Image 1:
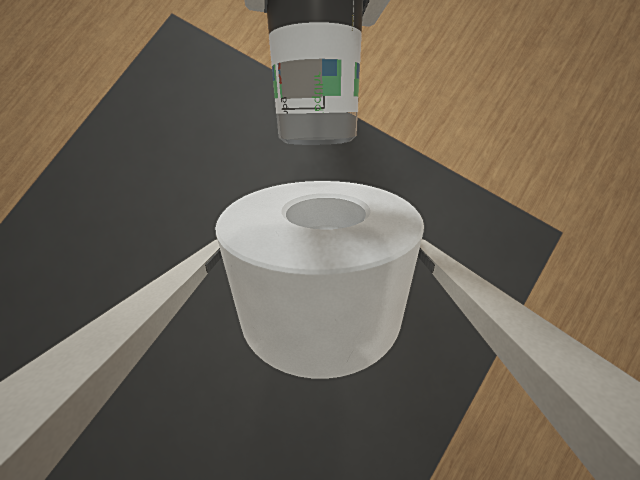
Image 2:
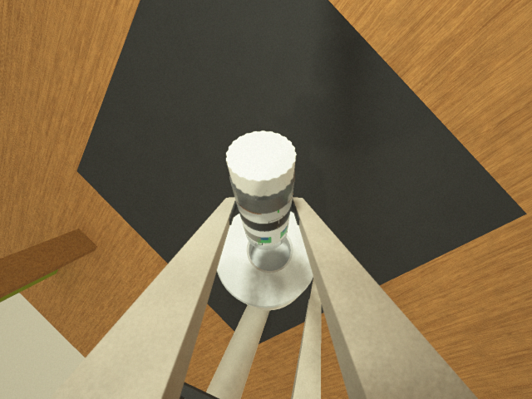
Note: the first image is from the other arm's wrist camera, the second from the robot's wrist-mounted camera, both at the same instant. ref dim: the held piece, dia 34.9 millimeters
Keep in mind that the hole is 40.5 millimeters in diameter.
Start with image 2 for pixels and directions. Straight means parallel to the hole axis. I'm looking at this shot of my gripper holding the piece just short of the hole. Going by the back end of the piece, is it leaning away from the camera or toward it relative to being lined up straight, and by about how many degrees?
Away from the camera, 2°

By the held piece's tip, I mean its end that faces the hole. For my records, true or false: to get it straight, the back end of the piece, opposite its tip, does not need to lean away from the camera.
True

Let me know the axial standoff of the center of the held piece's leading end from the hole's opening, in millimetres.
31.4 mm

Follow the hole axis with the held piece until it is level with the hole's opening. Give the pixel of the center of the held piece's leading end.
[267, 242]

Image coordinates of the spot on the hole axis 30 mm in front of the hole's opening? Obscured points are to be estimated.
[268, 237]

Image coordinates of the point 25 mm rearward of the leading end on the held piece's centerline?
[265, 216]

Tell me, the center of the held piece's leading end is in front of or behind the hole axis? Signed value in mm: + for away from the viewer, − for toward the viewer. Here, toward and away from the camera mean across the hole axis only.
5.8

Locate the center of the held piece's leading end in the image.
[266, 230]

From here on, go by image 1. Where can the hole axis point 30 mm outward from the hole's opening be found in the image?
[325, 145]

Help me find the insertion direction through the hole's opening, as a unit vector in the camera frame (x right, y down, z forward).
[0.01, 0.86, 0.51]

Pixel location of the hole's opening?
[325, 208]

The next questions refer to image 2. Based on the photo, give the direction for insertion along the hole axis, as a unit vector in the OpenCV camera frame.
[0.04, 0.51, 0.86]

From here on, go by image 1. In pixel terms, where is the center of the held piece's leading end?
[317, 140]

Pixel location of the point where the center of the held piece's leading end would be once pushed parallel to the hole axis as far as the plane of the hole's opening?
[318, 204]

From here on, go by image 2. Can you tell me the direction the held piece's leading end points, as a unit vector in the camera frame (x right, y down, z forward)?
[0.03, 0.55, 0.83]

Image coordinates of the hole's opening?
[269, 248]

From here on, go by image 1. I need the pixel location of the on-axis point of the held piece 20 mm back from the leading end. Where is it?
[316, 88]

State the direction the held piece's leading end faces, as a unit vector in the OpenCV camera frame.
[0.02, 0.88, 0.48]
